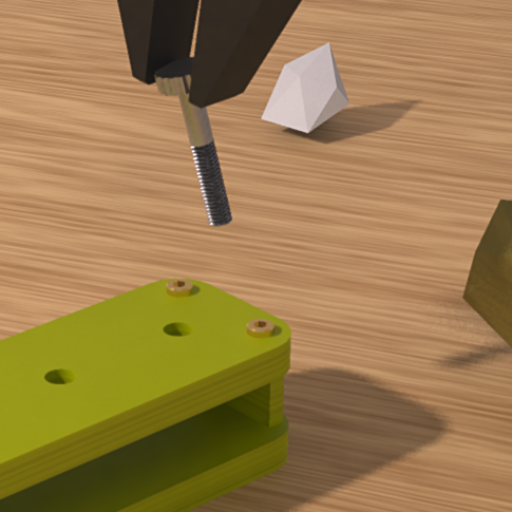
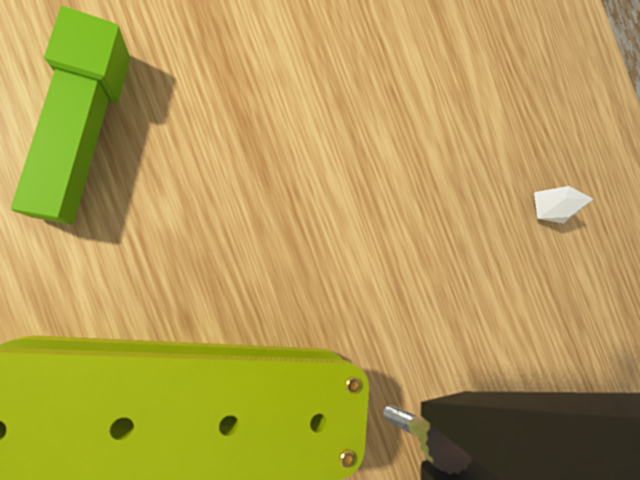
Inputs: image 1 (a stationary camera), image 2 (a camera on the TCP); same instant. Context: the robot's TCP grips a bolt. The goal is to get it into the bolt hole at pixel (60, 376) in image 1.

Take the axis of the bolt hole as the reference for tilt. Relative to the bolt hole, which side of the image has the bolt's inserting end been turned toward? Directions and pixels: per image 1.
Right

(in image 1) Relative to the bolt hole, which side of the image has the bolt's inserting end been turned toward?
Right

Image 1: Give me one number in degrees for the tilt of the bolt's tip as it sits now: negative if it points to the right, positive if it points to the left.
-13°

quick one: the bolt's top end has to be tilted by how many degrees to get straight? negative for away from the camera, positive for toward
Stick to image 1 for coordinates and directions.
+3°

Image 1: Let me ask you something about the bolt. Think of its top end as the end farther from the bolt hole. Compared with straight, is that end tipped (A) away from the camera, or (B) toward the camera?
A

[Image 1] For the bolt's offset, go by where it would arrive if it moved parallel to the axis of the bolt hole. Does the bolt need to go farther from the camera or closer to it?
Closer to the camera, by 30 mm.

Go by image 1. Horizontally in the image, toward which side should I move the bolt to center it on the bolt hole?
The left.
